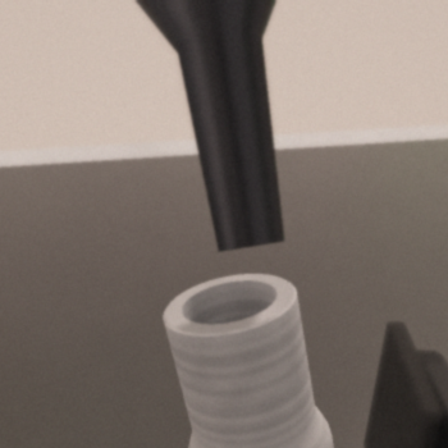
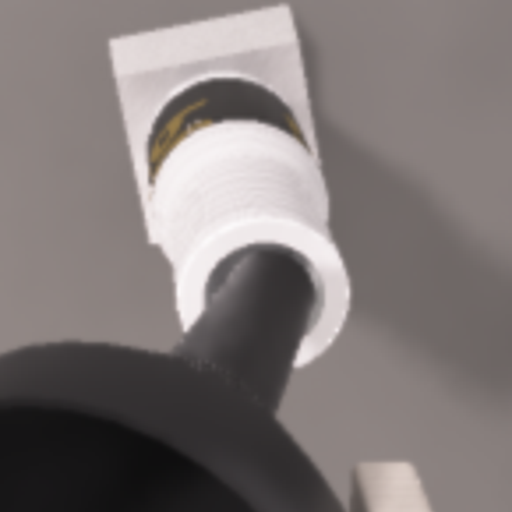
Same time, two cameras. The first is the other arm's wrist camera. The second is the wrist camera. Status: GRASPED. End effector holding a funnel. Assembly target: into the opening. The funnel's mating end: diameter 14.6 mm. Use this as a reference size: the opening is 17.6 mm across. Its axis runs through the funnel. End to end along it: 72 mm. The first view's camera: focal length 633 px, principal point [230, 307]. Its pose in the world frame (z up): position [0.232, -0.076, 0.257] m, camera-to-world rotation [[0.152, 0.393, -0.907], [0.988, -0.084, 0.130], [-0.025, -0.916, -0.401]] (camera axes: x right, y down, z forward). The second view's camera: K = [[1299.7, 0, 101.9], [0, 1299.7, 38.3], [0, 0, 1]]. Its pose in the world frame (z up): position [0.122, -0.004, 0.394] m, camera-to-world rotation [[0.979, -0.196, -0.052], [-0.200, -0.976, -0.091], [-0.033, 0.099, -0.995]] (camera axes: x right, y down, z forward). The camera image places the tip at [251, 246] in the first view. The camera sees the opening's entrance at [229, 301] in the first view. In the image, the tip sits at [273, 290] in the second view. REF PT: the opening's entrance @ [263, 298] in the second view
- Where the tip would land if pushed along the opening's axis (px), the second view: [264, 260]
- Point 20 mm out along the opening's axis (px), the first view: [206, 194]
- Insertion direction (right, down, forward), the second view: [0.00, -0.26, 0.97]
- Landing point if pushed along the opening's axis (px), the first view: [260, 295]
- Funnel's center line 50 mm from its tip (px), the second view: [159, 500]

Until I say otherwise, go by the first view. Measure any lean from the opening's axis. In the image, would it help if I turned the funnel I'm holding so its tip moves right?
Yes

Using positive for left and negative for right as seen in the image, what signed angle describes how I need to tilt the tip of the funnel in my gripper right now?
-2°
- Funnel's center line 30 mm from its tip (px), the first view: [223, 71]

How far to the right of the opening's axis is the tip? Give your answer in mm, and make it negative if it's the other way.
+5.8

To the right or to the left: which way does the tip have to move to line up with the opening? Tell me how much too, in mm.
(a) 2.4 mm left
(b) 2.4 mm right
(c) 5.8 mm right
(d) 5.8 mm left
d

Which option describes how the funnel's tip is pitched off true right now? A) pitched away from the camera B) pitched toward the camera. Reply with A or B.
B
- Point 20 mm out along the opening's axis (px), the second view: [282, 368]
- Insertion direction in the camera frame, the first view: [0.19, 0.89, 0.42]
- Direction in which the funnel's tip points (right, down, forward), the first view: [0.16, 0.98, 0.08]

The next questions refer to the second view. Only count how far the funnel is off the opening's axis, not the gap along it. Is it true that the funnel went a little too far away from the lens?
No

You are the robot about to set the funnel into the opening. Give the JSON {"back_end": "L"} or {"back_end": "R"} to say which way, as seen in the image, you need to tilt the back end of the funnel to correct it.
{"back_end": "R"}

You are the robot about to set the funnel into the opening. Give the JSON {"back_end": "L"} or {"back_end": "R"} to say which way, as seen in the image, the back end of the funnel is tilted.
{"back_end": "L"}
